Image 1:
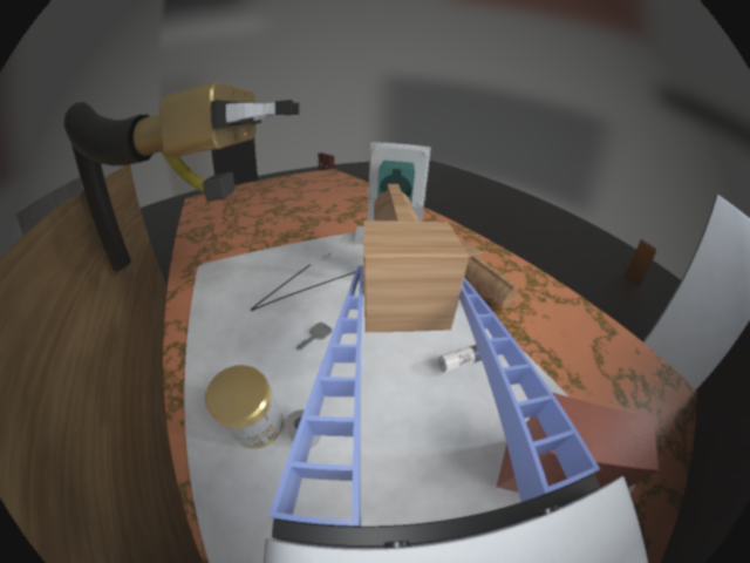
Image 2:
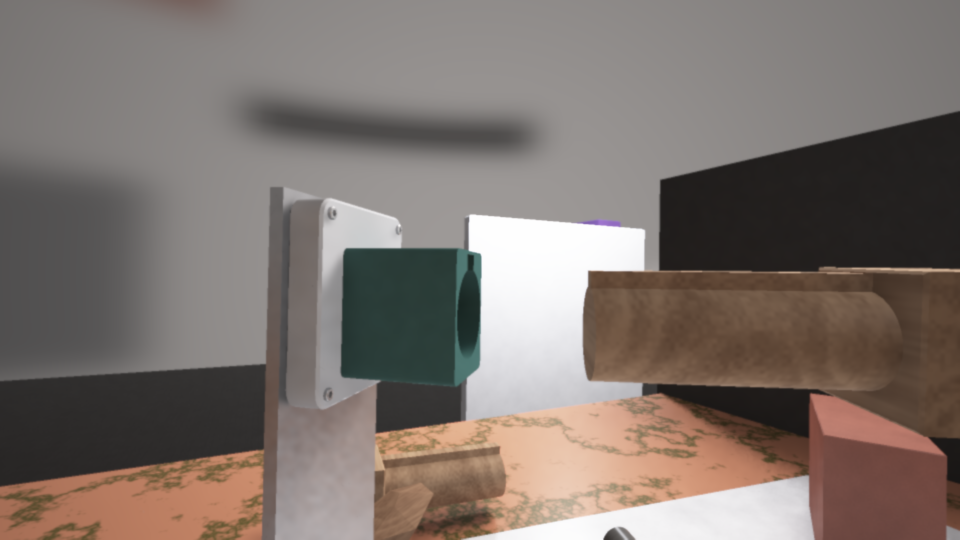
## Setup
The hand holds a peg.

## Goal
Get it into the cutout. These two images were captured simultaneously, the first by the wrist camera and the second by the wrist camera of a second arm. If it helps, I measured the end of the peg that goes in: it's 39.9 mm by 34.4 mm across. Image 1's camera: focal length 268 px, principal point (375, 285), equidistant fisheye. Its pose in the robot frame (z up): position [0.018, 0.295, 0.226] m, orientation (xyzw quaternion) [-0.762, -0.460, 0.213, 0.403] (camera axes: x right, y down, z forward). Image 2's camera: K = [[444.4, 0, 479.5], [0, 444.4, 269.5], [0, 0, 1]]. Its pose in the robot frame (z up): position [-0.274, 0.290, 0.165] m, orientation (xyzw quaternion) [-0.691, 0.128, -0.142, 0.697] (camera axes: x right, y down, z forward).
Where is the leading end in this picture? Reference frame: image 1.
(392, 207)
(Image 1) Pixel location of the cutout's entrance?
(395, 189)
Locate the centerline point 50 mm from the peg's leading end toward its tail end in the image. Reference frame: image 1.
(397, 229)
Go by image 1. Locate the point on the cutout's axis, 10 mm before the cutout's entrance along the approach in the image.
(394, 192)
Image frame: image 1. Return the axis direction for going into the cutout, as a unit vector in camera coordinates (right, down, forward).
[0.12, -0.58, 0.81]
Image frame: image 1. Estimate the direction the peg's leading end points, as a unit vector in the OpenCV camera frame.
[-0.02, -0.58, 0.81]
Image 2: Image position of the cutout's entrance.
(469, 313)
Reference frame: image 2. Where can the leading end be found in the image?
(588, 332)
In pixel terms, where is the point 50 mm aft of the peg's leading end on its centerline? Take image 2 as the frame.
(732, 336)
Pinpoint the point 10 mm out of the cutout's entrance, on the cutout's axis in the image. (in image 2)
(495, 314)
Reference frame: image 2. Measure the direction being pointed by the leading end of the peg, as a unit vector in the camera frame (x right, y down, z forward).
[-1.00, -0.01, 0.10]
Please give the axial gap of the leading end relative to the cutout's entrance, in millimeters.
44.8 mm
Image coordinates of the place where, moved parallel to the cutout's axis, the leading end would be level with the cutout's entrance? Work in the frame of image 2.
(469, 327)
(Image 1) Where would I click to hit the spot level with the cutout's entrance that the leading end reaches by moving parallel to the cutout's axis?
(394, 194)
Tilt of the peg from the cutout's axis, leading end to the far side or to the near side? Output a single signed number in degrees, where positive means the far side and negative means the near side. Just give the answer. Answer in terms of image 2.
-8
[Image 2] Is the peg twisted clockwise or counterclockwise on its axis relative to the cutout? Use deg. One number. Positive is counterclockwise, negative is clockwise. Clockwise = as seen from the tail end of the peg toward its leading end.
2
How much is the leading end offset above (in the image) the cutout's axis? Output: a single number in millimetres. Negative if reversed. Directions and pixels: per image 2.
-5.2
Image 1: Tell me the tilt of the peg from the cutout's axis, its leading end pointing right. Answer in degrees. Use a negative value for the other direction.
-8
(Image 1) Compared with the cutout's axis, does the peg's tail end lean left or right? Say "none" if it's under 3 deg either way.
right
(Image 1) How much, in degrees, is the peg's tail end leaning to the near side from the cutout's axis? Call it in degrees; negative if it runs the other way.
1
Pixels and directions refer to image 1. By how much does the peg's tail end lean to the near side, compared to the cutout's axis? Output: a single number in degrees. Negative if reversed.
1
